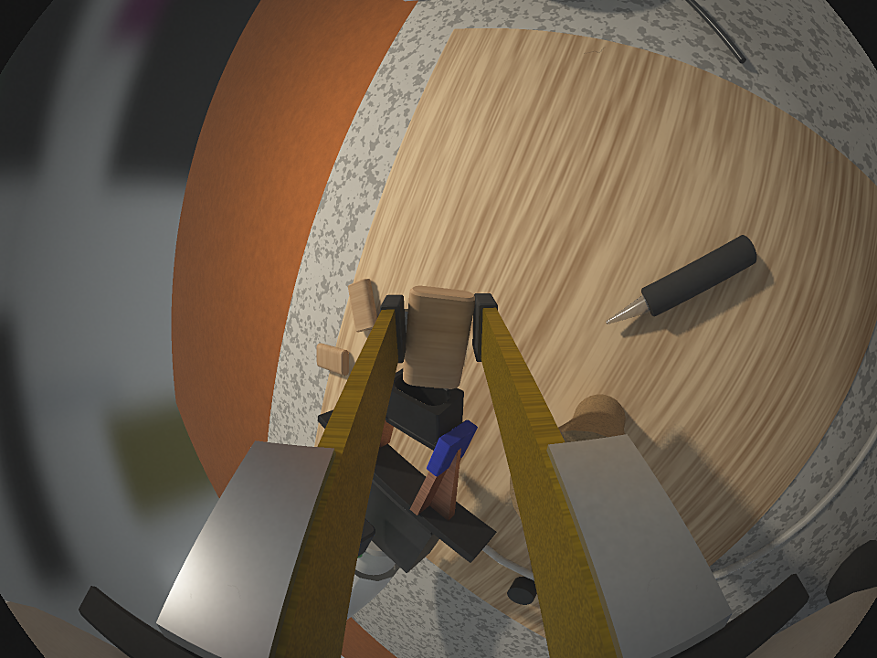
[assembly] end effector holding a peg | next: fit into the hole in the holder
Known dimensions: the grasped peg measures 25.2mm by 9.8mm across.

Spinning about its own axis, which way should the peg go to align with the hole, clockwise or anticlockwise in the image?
It should go clockwise.
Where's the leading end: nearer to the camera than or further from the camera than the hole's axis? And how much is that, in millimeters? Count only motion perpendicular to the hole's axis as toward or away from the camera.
4.6 mm nearer
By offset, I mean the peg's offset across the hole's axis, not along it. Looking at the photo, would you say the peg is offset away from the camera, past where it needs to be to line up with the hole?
No
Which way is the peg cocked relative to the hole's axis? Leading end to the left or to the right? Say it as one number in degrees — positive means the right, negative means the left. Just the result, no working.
-7
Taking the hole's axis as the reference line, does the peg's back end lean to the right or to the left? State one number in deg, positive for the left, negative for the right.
-7
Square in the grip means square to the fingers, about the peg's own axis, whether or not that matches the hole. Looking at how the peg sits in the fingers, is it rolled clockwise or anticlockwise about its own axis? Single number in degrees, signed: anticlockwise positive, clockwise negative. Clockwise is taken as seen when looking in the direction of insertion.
0
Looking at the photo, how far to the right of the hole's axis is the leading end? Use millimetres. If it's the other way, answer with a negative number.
+4.7
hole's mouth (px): (421, 387)
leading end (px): (431, 382)
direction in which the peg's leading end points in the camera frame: [-0.12, 0.88, 0.46]
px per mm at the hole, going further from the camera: 1.3
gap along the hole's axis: 6.7 mm
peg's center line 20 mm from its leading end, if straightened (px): (430, 342)
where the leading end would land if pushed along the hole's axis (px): (431, 393)
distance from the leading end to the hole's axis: 6.6 mm
